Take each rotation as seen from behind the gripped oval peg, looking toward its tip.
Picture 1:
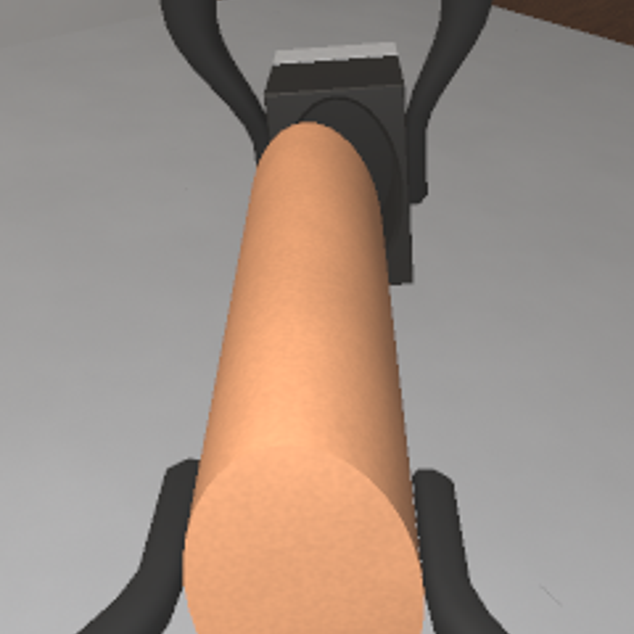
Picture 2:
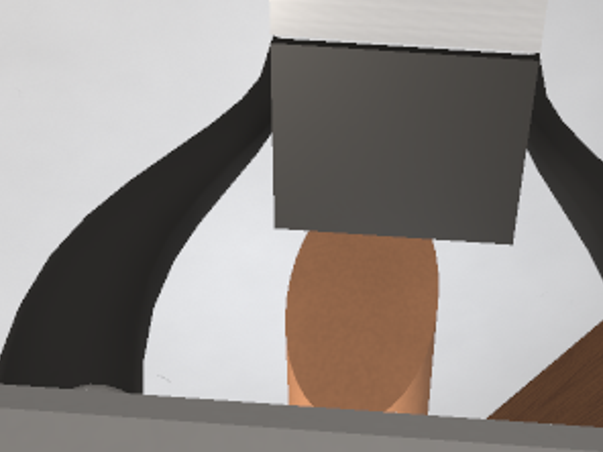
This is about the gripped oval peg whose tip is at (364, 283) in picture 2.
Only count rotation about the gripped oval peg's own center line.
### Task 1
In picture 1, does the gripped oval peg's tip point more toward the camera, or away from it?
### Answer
Away
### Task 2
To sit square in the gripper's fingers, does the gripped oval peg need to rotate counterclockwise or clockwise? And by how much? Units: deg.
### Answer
Clockwise, 8.6°
